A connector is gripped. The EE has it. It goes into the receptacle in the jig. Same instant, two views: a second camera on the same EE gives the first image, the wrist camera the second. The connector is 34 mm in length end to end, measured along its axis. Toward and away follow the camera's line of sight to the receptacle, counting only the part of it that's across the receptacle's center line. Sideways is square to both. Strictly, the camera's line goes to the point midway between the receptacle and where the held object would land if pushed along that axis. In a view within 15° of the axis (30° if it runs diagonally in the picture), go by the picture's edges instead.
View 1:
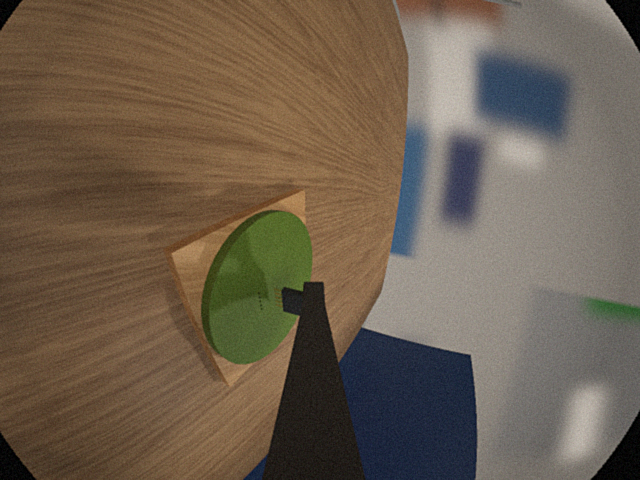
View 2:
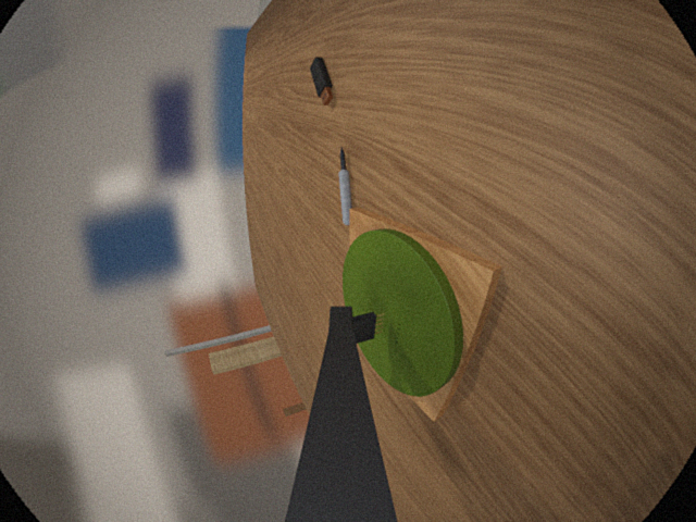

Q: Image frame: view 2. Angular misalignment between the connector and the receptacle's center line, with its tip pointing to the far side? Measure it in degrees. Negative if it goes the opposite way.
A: -5.9

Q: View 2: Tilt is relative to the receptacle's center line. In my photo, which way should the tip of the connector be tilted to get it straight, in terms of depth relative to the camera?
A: Away from the camera

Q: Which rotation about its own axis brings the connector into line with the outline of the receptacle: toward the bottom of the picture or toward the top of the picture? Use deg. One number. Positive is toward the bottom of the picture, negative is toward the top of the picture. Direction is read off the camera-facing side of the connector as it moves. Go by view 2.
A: -0.8

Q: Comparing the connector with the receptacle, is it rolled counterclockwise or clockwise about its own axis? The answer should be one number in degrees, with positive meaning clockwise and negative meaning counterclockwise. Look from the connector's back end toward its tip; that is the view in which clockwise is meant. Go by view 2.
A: 0.8

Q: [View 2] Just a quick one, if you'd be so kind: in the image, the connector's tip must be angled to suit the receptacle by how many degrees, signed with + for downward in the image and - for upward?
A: -6.8°

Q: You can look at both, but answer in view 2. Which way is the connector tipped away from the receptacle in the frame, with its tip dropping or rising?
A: dropping

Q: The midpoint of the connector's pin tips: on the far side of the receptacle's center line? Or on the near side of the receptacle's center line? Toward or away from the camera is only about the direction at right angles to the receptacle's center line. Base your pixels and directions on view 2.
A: far side

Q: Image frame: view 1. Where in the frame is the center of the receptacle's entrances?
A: (260, 301)

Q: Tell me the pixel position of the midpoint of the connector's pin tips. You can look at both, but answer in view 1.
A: (275, 297)

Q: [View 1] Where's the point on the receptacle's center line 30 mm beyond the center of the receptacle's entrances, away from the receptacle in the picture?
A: (300, 318)

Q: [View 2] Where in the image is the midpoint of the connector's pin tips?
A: (383, 323)

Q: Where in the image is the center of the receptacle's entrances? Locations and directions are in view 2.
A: (397, 333)

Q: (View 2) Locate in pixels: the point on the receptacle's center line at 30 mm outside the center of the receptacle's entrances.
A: (355, 352)

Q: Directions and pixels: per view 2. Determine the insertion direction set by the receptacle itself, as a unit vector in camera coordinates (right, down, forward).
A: [0.88, -0.19, 0.44]

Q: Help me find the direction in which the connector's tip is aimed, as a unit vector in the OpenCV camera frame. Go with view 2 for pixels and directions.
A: [0.94, -0.14, 0.31]

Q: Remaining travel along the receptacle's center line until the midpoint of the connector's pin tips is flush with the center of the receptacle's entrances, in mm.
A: 3.7 mm

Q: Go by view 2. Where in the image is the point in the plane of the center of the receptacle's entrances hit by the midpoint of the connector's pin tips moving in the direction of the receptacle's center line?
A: (387, 321)

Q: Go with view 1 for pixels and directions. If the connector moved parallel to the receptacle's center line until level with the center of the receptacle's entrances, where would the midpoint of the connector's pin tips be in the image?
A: (270, 295)

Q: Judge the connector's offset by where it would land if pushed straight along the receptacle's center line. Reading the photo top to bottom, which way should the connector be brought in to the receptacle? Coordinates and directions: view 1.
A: Toward the bottom

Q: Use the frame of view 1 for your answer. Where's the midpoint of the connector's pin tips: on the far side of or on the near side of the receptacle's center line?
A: far side

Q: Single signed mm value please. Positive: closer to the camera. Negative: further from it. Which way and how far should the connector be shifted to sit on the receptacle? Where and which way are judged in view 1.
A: 9.0

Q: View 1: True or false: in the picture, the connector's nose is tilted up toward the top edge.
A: False

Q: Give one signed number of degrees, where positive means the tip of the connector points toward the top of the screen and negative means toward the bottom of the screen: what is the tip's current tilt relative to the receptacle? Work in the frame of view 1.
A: -6.7
